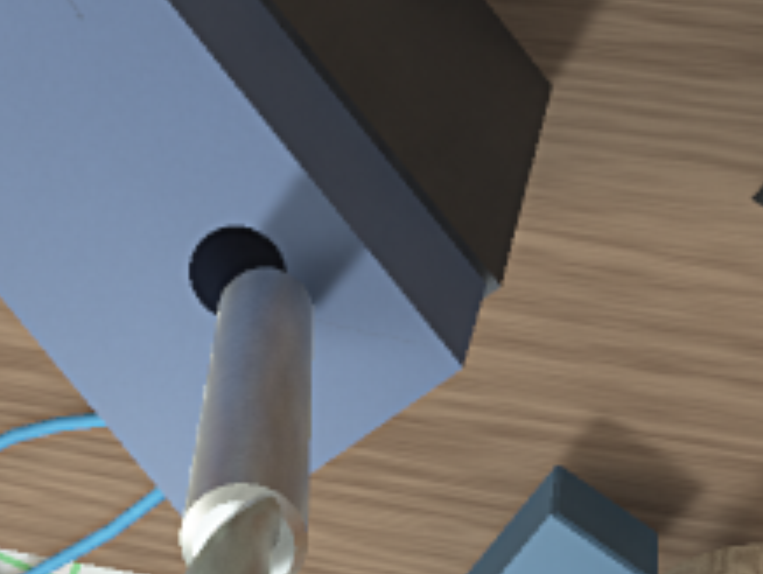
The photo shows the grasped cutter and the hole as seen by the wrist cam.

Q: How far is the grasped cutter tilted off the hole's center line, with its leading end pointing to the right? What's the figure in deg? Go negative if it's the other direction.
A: -9
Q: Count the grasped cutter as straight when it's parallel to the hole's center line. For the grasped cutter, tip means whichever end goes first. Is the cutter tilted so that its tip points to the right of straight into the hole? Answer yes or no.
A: no
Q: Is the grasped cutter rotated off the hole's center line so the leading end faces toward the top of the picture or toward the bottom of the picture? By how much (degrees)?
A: Up, 3°
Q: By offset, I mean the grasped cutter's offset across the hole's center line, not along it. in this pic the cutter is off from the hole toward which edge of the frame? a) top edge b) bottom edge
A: b
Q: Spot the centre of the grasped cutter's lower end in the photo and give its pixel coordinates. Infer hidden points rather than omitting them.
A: (266, 309)
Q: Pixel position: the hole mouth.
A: (237, 274)
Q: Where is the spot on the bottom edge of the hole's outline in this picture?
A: (237, 321)
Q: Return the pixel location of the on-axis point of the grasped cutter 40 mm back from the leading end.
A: (248, 495)
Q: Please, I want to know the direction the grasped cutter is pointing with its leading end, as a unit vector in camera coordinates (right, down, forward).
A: [0.07, -0.33, 0.94]
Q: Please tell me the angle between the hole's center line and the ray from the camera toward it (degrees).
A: 20°
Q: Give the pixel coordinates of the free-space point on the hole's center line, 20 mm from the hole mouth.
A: (189, 337)
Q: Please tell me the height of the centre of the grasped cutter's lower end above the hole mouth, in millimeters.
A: 3.5 mm
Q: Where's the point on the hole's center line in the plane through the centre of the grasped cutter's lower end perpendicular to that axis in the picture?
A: (230, 284)
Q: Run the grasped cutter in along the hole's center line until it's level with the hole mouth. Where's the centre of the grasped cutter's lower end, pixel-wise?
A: (273, 299)
